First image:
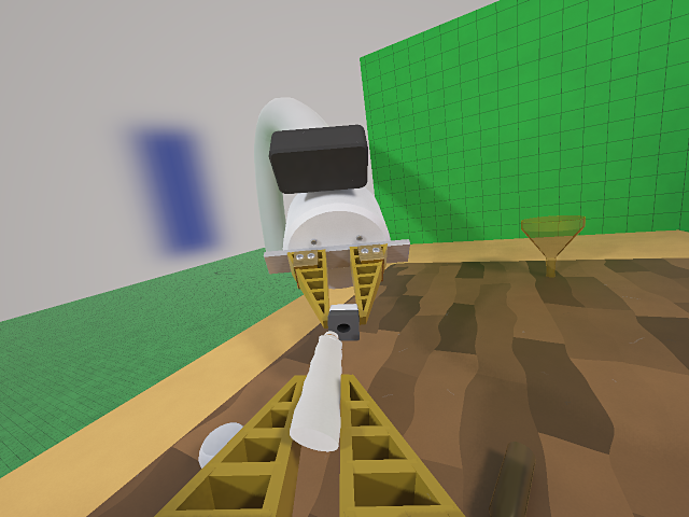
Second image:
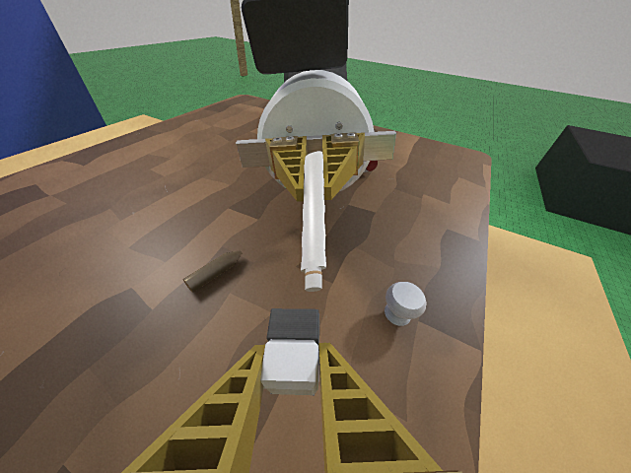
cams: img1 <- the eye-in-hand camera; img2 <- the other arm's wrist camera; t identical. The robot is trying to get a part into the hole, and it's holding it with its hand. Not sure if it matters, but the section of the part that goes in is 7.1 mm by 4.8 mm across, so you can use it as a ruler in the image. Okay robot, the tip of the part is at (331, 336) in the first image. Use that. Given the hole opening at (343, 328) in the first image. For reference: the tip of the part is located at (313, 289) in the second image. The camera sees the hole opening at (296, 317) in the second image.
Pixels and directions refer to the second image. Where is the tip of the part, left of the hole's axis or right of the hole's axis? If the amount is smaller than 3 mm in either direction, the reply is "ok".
right

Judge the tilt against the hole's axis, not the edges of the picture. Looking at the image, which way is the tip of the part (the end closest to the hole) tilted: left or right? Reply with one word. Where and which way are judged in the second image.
right

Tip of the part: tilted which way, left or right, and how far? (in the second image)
2° to the right

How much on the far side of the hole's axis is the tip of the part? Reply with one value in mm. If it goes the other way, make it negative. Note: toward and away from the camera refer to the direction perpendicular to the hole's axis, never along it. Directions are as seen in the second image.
-0.8

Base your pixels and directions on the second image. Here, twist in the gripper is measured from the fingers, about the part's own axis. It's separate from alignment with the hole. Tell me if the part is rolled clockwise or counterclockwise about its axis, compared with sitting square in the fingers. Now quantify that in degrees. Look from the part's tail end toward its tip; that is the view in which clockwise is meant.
18 deg clockwise

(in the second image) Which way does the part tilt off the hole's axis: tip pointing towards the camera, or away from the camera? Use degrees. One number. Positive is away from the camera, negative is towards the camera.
7

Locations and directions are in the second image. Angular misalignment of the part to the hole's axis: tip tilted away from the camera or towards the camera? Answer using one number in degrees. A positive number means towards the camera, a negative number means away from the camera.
-7

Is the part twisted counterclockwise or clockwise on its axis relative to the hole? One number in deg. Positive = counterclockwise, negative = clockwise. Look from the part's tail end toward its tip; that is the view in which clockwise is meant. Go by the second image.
-20
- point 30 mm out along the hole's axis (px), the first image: (341, 352)
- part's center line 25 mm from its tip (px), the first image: (328, 352)
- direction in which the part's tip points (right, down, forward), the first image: [0.00, 0.02, 1.00]
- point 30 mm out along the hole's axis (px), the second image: (302, 251)
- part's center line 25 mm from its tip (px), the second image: (313, 237)
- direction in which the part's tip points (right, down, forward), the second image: [0.00, 0.84, -0.54]
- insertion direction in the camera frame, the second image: [-0.03, 0.77, -0.64]
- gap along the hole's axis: 11.3 mm
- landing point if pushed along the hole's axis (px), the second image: (312, 317)
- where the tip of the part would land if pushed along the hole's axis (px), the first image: (333, 328)
